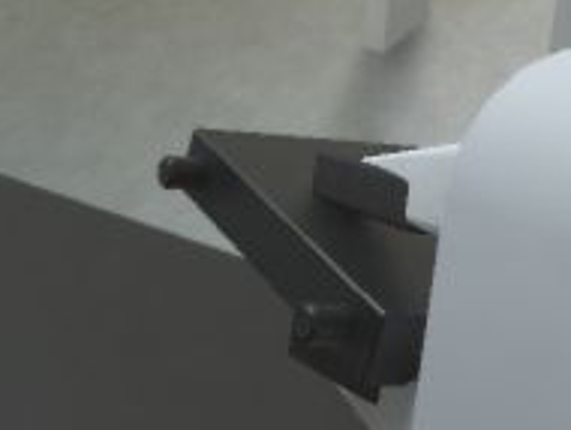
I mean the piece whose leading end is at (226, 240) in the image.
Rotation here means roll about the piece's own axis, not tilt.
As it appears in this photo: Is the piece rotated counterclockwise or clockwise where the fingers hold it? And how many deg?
clockwise, 15 degrees
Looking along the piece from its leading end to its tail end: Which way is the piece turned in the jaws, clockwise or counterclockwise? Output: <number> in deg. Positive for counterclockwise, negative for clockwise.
-15
